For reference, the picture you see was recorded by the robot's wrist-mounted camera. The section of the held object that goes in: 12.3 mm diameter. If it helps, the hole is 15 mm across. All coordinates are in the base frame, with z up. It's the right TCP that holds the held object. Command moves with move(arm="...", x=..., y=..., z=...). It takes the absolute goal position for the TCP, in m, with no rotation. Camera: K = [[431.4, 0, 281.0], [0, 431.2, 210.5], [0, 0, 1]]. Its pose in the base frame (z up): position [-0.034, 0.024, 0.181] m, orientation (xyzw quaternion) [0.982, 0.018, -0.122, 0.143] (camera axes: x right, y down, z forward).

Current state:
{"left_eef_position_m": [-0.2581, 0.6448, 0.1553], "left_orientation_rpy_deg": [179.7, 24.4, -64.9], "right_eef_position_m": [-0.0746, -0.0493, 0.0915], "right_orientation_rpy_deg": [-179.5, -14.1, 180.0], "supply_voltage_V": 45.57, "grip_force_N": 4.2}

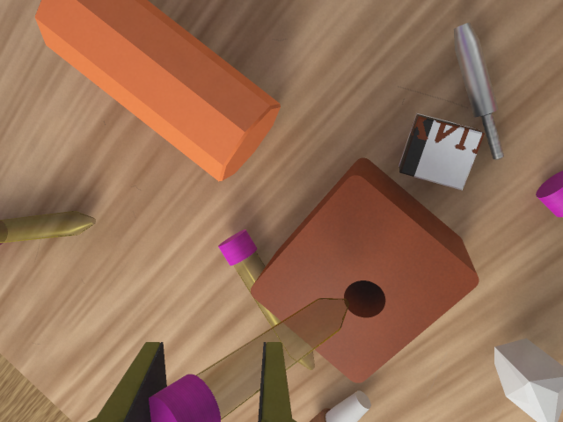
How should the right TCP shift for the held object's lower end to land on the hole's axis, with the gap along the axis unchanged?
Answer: move(arm="right", x=-0.0686, y=-0.0520, z=0.0915)
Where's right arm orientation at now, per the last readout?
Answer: [-179.5, -14.1, 180.0]
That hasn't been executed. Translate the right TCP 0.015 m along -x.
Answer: move(arm="right", x=-0.0896, y=-0.0493, z=0.0915)
